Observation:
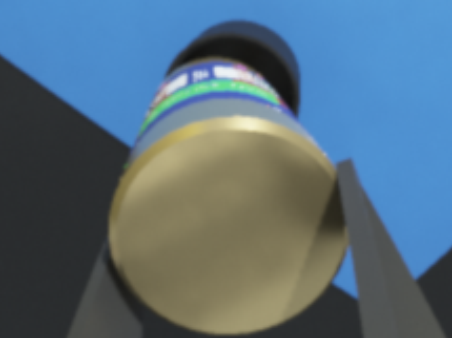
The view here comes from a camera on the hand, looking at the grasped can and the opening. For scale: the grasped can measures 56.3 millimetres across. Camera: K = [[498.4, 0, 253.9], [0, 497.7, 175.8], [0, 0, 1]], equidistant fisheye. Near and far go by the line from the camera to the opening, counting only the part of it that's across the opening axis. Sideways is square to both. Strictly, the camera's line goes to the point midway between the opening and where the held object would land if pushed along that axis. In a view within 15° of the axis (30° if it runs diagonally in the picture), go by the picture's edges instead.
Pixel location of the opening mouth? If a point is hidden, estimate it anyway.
(229, 101)

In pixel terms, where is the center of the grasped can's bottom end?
(214, 122)

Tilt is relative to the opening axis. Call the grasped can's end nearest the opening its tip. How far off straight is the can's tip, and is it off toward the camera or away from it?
11°, away from the camera

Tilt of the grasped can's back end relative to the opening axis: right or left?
right

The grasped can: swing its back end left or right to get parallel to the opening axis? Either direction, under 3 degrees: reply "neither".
left

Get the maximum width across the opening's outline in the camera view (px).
124 px

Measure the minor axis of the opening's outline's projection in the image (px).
116 px

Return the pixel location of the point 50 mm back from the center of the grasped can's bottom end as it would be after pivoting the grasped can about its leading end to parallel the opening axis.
(189, 173)

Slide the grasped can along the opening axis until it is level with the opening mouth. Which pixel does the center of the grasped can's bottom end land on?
(221, 108)

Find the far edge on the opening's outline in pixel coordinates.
(205, 152)

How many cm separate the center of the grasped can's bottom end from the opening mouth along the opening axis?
Can't tell exactly at this size: probably 1.5 to 3.9 cm. A closer look would settle it.

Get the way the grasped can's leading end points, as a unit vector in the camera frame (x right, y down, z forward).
[-0.11, -0.35, 0.93]

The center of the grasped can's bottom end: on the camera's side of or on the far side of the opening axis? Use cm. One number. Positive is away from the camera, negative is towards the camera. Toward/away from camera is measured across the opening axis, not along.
0.5

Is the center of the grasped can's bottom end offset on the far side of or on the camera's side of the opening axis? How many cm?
far side, 0.5 cm

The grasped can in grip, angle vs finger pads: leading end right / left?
left
